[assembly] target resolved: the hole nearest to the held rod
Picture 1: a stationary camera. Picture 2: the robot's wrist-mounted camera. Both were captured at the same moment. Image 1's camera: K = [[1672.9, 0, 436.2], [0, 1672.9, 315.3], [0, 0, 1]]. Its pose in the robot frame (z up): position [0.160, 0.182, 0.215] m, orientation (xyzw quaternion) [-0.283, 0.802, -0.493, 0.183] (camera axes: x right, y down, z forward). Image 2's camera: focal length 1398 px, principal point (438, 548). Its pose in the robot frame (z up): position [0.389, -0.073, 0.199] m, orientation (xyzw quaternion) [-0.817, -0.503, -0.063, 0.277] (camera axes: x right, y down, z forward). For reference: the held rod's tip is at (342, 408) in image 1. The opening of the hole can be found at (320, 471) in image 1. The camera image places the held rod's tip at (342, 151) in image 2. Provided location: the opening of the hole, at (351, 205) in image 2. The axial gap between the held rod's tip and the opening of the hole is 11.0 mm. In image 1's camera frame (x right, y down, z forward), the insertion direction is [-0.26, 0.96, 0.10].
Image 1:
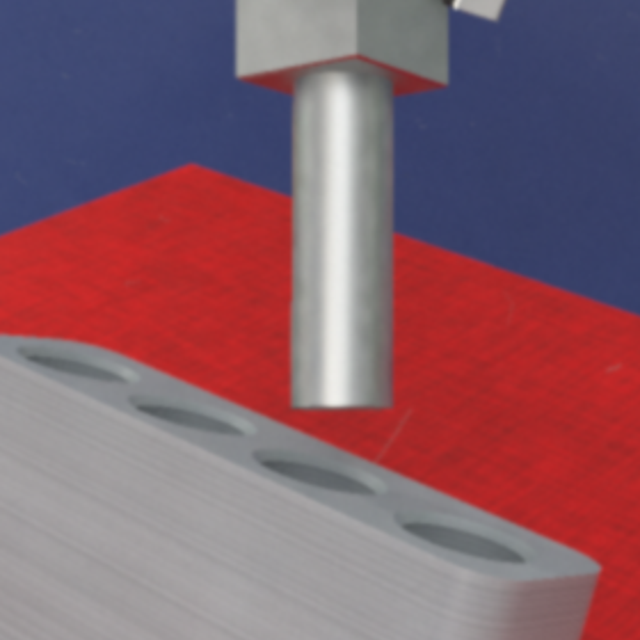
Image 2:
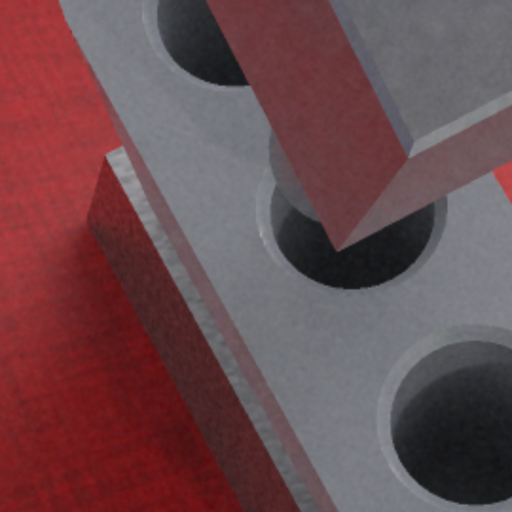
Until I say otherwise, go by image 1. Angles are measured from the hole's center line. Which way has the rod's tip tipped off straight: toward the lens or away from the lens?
Toward the lens, by 13°.

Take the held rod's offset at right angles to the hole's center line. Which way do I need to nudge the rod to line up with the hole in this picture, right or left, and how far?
Left, 0.8 mm

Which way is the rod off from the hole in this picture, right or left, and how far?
Right, 0.8 mm

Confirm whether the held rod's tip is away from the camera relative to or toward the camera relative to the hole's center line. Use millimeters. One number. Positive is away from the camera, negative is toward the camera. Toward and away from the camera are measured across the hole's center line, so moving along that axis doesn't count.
-0.9

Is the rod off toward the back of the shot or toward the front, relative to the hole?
Toward the front

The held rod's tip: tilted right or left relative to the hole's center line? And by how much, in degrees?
right, 15°

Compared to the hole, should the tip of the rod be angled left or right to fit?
Left.
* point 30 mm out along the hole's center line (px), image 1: (368, 292)
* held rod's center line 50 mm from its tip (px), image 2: (399, 34)
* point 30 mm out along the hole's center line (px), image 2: (332, 68)
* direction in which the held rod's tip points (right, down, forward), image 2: [-0.15, -0.10, 0.98]
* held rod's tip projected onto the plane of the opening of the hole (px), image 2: (348, 196)
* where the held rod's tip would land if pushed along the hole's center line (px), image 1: (324, 473)
